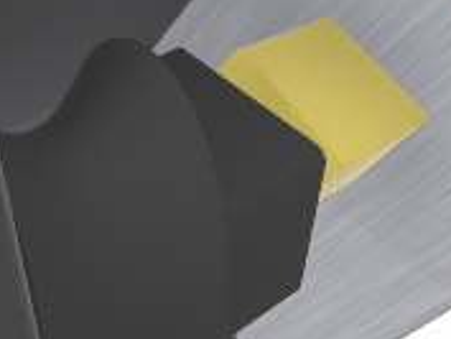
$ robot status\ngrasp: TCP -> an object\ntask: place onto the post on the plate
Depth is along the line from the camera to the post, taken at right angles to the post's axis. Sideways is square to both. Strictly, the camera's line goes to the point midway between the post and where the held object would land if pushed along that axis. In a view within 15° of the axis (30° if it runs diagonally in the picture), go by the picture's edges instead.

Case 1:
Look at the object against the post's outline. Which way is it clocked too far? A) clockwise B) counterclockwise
B
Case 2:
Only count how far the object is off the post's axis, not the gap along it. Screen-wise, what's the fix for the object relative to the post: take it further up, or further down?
Take it further up on the screen.
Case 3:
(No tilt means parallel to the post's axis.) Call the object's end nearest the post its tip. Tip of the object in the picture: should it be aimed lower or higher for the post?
lower
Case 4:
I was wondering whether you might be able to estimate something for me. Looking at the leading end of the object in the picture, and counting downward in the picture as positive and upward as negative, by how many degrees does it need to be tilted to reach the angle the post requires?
+2°
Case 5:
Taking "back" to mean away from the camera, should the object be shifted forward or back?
back
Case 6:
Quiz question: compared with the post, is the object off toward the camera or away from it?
Toward it
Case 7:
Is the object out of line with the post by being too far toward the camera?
Yes
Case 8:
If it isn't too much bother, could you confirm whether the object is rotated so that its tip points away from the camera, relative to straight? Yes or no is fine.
No
